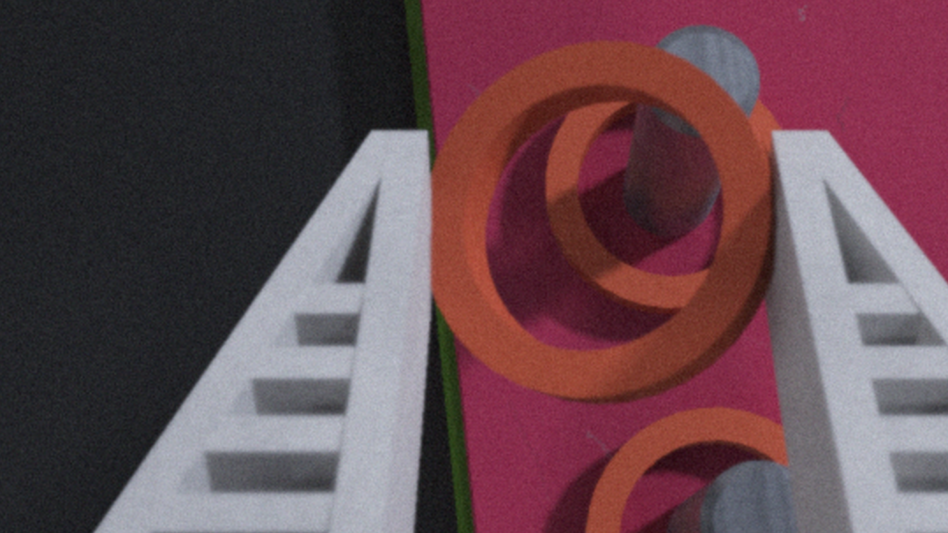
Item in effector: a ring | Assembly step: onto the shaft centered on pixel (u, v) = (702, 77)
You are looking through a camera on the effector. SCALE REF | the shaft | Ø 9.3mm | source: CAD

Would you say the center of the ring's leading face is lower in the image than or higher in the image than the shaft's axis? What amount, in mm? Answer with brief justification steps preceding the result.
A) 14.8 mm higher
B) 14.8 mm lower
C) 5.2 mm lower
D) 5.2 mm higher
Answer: Leading end at [608, 229], shaft at [702, 77]
Gap along the axis ≈ 11.5 mm
Pushed straight on, it lands at [603, 260]
Its miss has a component of 183.7 px toward the bottom of the picture
Scale that way ≈ 12.4 px/mm
Offset = 183.7 / 12.4 = 14.8 mm
So: B
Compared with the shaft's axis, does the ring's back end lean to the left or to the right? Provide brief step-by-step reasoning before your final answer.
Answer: Leading end at [608, 229]
10 mm back along its center line: [564, 196]
If it were straight, that would be at [613, 196]
The difference has a component of 49.6 px to the left
At about 15.37 px/mm, that's 49.6 / 15.37 = 3.2 mm
Its back end leans asin(3.2 / 10) = 19° that way, so its leading end points to the right
So: Left
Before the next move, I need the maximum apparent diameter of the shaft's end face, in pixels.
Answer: 94 px
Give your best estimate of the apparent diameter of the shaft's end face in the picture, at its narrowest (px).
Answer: 89 px
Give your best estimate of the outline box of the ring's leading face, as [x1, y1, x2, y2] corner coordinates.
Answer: [445, 60, 783, 404]
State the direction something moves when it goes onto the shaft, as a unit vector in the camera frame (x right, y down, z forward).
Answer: [0.00, 0.19, 0.98]
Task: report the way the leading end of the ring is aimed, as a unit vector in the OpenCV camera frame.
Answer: [0.32, 0.19, 0.93]
